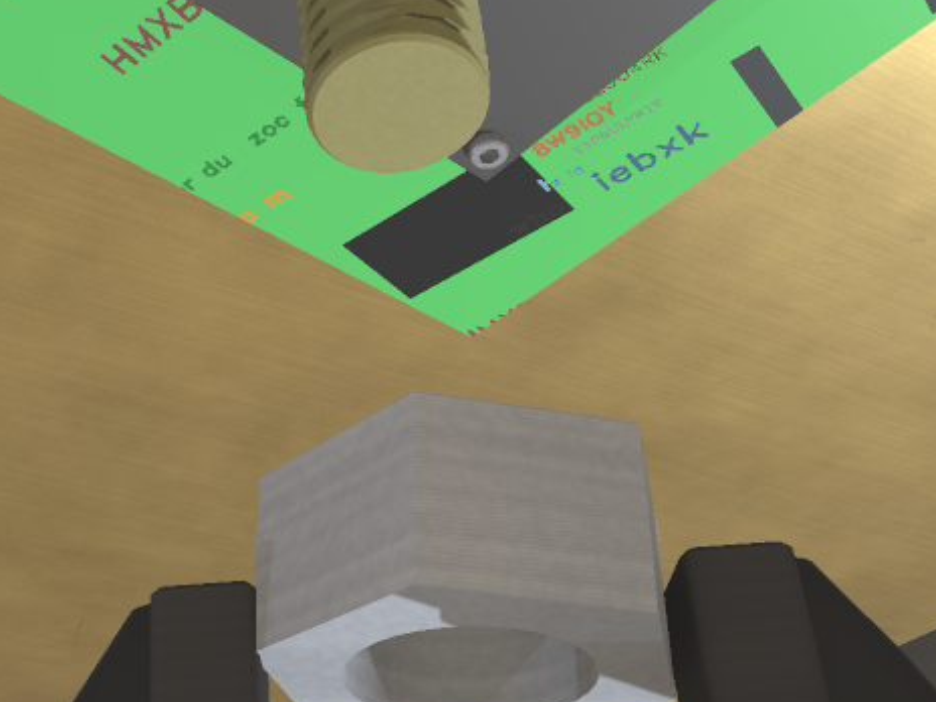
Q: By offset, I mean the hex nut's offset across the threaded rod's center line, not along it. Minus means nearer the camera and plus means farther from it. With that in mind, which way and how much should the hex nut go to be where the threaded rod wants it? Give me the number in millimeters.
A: -1.1 mm

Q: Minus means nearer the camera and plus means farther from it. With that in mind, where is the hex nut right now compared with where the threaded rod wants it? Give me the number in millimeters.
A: +1.1 mm

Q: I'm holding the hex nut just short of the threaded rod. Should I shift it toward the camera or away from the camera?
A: I should shift it toward the camera.

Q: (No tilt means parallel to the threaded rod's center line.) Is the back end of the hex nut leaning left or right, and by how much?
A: Left, 4°

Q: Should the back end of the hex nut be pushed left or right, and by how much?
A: Right, 4°

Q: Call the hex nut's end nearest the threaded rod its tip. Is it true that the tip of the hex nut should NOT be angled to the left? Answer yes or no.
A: no

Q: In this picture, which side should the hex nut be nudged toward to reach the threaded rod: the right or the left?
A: It should be nudged toward the left.

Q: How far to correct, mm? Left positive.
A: 1.5 mm

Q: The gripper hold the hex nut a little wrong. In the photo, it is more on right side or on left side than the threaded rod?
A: Right side
